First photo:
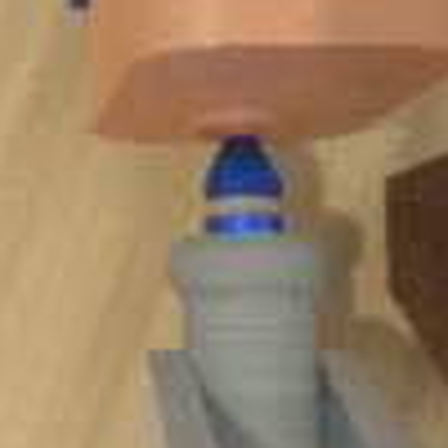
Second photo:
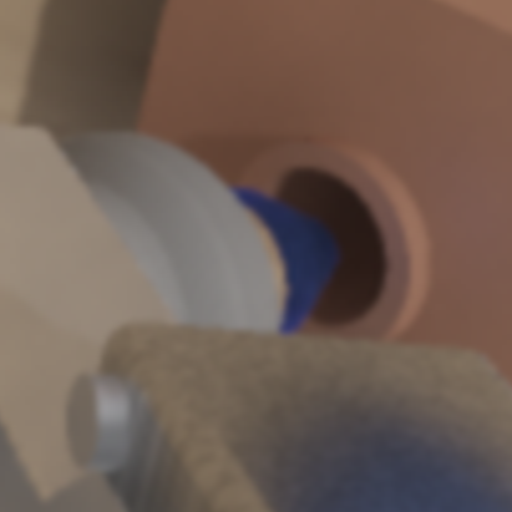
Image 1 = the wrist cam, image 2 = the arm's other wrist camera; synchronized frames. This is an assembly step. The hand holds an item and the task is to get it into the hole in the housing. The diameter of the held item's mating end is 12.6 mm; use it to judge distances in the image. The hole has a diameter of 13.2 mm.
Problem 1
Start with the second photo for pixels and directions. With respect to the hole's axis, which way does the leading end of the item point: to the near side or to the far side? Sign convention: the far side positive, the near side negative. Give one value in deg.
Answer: 0

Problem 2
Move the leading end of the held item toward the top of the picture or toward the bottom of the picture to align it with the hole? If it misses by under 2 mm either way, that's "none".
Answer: none

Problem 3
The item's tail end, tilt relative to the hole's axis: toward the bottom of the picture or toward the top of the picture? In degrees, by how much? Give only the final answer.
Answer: 0°

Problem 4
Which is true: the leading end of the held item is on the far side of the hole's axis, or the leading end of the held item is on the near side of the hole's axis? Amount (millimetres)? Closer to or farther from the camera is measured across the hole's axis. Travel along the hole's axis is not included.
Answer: 0.0 mm
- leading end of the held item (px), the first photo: (239, 137)
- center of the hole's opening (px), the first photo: (239, 132)
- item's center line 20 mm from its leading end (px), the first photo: (244, 258)
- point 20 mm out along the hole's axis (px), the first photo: (244, 253)
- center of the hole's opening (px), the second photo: (317, 246)
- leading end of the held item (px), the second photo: (310, 248)
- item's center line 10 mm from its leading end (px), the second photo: (226, 269)
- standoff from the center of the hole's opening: 0.9 mm
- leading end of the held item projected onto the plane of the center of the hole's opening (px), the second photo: (317, 246)
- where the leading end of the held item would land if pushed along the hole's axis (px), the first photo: (239, 132)
